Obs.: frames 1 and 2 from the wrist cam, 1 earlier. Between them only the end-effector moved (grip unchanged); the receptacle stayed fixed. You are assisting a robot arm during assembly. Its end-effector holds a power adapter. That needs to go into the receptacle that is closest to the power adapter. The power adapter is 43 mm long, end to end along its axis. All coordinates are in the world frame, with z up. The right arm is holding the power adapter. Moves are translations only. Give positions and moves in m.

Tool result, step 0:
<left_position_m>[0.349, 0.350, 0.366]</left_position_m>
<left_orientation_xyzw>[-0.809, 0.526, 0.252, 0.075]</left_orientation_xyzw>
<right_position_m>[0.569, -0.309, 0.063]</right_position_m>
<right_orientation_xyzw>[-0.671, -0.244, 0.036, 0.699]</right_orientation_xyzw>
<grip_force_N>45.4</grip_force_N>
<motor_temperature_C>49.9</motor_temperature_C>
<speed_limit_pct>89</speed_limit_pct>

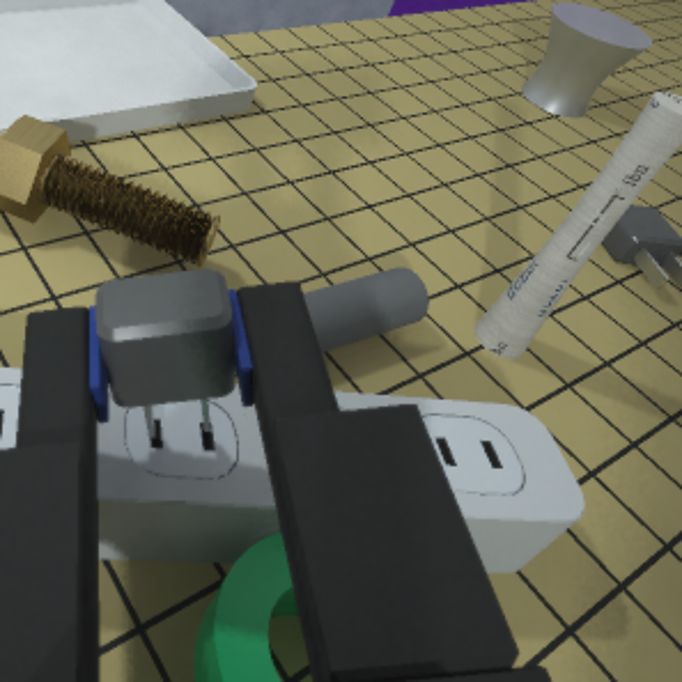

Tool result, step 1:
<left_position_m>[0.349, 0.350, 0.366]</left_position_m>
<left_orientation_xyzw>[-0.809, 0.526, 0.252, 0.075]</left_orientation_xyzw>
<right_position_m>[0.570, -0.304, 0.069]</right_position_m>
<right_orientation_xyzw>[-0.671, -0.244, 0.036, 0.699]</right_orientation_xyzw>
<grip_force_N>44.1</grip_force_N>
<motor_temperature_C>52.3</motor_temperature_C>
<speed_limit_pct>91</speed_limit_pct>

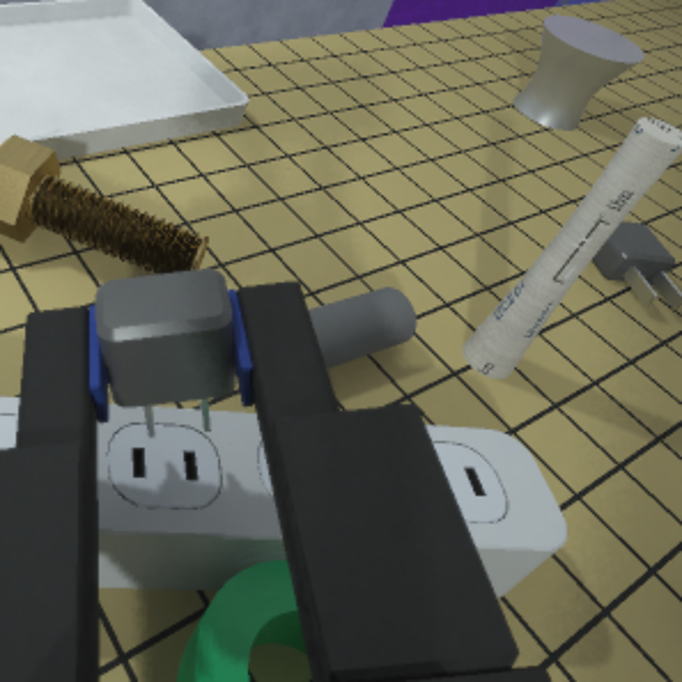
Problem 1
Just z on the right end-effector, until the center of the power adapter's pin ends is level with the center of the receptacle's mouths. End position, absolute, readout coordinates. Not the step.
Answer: [0.570, -0.304, 0.057]
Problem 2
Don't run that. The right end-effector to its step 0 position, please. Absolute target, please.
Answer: [0.569, -0.309, 0.063]
